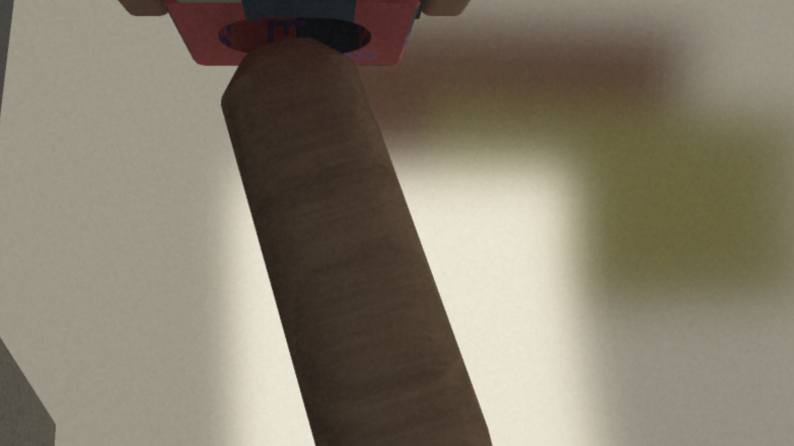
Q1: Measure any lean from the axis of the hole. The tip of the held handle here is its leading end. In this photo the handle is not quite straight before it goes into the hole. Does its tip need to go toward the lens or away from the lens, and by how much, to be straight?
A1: Toward the lens, 14°

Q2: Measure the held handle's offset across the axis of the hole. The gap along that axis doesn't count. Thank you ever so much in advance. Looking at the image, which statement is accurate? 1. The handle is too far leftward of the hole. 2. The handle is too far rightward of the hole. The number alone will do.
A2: 1

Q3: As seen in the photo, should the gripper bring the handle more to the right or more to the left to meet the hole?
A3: It should bring it more to the right.

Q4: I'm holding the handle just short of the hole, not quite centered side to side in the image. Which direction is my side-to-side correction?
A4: Rightward.

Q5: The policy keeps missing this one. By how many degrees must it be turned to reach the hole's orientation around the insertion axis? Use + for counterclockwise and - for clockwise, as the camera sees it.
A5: 3°

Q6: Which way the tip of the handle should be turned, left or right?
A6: It should be turned to the right.

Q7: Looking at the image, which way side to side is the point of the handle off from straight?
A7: Left

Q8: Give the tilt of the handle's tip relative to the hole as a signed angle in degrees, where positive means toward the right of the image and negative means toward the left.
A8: -16°

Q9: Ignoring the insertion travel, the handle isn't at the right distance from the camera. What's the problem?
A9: It's too far from the camera.
